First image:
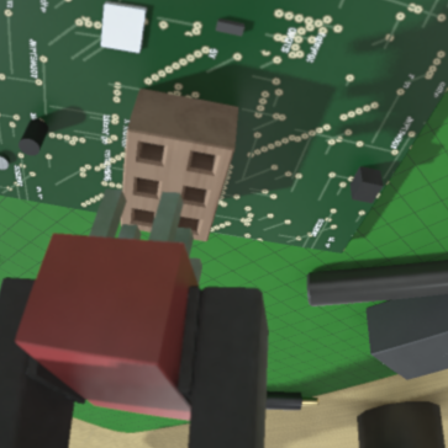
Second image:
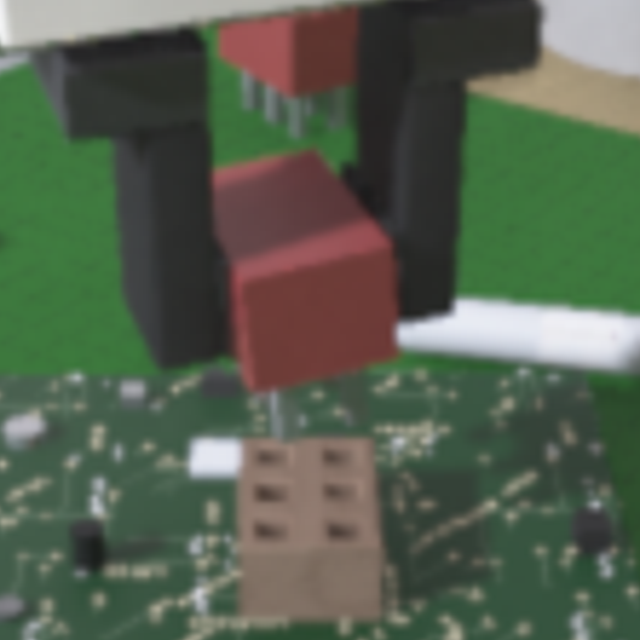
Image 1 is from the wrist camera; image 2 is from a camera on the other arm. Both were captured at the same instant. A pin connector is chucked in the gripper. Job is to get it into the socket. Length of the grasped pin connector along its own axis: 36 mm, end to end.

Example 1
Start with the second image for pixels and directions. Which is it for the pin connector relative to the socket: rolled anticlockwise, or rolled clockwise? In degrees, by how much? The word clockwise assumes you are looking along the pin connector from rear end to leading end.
anticlockwise, 18°

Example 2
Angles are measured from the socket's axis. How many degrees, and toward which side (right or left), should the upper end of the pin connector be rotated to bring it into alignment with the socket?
5° to the right

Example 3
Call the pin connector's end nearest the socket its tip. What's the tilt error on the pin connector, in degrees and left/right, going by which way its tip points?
5° right

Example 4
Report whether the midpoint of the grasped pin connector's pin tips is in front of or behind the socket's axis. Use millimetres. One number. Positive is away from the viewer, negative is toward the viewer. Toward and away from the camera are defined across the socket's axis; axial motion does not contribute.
5.8

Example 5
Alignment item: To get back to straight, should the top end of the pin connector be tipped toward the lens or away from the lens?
The top end should be tipped 4° away from the lens.

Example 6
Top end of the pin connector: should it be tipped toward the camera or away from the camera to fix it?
away

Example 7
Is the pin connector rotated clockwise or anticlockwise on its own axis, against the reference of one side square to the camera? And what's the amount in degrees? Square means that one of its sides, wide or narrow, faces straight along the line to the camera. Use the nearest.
anticlockwise, 15°

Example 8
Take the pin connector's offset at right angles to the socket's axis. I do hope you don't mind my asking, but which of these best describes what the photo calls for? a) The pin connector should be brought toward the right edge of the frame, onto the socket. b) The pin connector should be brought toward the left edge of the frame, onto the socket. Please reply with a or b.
a

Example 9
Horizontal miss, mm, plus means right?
-1.5 mm
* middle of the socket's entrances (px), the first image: (171, 192)
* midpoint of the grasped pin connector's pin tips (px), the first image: (157, 230)
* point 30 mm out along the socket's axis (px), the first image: (153, 300)
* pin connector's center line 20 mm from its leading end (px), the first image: (135, 314)
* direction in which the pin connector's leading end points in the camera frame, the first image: [0.08, -0.81, 0.58]
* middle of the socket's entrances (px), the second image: (308, 489)
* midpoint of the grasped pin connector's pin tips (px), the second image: (299, 391)
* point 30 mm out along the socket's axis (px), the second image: (307, 337)
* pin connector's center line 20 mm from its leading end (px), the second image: (289, 292)
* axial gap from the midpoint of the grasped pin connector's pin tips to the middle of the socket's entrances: 16.3 mm
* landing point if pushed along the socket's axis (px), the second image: (300, 472)
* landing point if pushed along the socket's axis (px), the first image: (167, 175)

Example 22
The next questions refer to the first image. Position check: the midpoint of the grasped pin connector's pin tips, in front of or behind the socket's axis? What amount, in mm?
in front, 5.8 mm

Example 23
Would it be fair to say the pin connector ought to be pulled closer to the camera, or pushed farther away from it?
pushed
